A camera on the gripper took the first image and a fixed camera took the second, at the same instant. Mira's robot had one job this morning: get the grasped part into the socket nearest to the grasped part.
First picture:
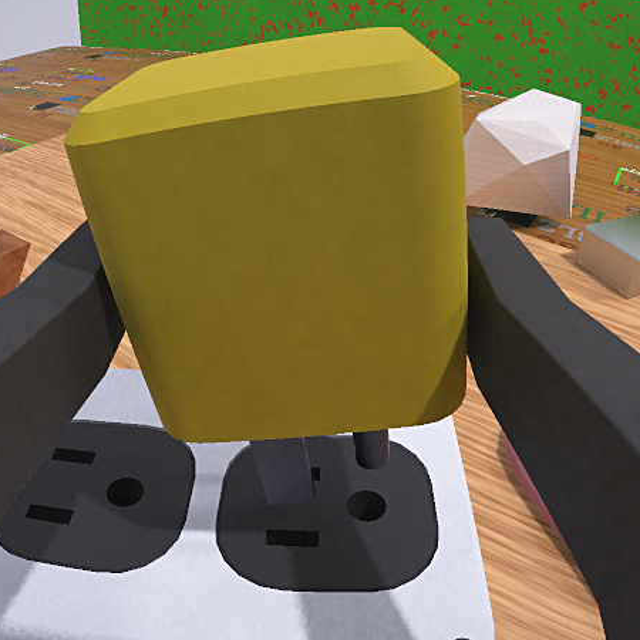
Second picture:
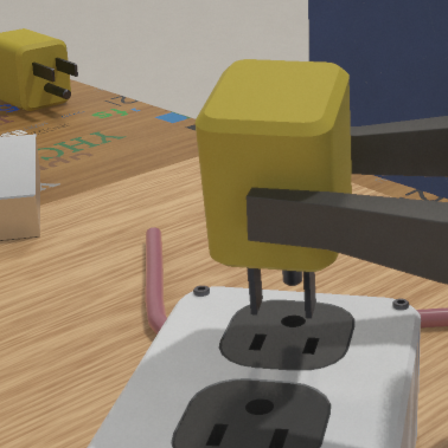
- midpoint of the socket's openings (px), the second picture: (288, 333)
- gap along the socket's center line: 10.0 mm
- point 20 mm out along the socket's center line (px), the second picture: (287, 258)
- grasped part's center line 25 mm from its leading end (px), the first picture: (305, 316)

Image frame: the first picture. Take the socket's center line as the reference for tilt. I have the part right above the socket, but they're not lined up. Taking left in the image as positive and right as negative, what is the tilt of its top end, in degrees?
9°

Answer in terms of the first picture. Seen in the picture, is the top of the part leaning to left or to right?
left
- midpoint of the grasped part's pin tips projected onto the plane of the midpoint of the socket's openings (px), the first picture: (327, 505)
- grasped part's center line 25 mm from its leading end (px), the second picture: (282, 206)
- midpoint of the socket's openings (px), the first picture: (327, 505)
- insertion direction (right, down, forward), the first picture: [0.00, 0.86, 0.51]
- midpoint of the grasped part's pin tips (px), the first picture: (331, 462)
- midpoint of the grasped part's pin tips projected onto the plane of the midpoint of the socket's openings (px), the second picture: (288, 333)
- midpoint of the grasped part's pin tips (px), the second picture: (288, 296)
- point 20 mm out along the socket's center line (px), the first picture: (334, 411)
